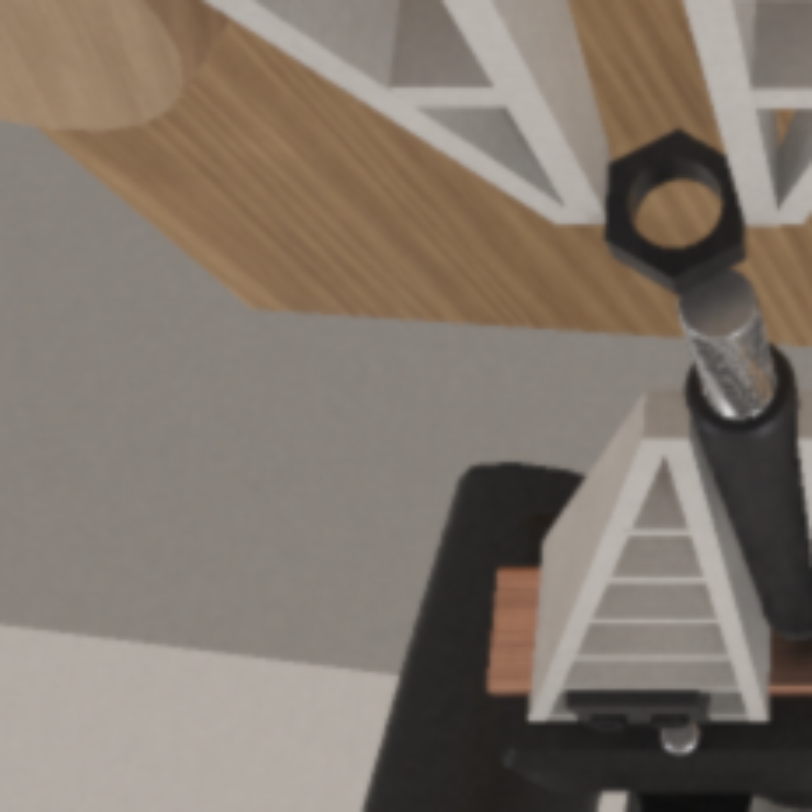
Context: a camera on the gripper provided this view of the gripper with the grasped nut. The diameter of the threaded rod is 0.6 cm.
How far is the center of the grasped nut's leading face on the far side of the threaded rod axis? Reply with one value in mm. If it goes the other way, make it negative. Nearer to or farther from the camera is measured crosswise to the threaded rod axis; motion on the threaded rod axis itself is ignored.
+6
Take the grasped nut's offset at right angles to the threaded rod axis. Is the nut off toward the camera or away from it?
away
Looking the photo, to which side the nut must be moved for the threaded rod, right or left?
Right
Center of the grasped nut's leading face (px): [681, 223]
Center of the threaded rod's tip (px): [717, 302]
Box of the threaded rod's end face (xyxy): [677, 265, 757, 339]
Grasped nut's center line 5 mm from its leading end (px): [675, 202]
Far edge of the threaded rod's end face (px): [707, 266]
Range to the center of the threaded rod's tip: 12.8 cm
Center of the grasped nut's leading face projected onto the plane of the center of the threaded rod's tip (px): [682, 227]
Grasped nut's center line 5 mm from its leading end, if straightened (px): [673, 195]
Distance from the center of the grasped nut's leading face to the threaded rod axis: 7 mm
